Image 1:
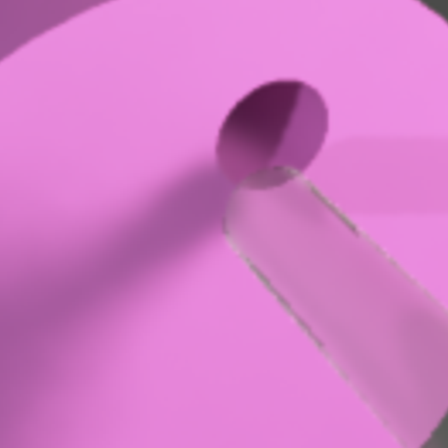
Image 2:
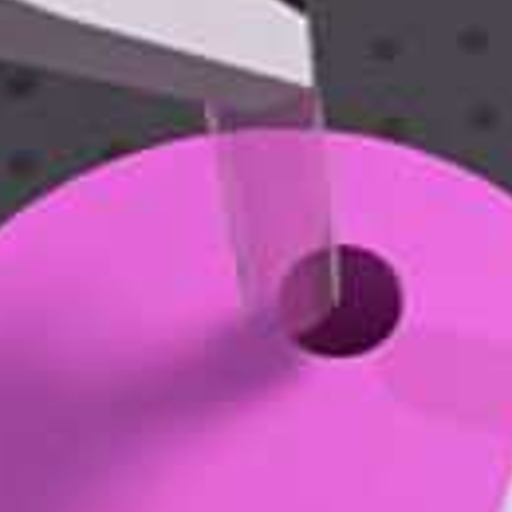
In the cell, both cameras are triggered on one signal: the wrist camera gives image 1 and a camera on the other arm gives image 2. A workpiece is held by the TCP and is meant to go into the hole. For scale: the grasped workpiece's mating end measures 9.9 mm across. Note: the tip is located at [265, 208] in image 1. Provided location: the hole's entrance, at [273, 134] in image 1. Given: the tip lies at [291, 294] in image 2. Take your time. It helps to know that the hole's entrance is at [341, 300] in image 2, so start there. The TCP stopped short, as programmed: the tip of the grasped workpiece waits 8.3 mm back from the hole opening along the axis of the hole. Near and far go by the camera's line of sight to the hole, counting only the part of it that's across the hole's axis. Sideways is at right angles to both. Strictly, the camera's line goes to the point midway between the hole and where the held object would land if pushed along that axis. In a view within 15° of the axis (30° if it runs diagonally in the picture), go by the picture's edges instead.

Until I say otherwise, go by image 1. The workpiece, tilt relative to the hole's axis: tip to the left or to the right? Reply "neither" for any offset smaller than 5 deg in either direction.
neither

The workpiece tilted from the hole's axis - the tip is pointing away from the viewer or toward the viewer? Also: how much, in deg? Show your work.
Tip at [265, 208]
30 mm back along its center line: [405, 354]
If it were straight, that would be at [399, 386]
The difference has a component of 17.9 px toward the viewer
At about 8.21 px/mm, that's 17.9 / 8.21 = 2.2 mm
Its tail end leans asin(2.2 / 30) = 4° that way, so its tip points away from the viewer
Answer: 4 deg away
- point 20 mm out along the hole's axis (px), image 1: [352, 227]
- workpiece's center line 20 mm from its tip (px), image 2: [274, 180]
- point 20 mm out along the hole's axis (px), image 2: [325, 210]
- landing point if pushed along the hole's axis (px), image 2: [298, 328]
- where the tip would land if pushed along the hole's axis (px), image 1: [236, 170]

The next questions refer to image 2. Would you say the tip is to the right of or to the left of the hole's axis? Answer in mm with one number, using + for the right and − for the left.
-4.8

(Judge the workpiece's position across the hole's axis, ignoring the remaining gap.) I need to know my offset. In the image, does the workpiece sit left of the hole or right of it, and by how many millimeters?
Left of it, 4.8 mm
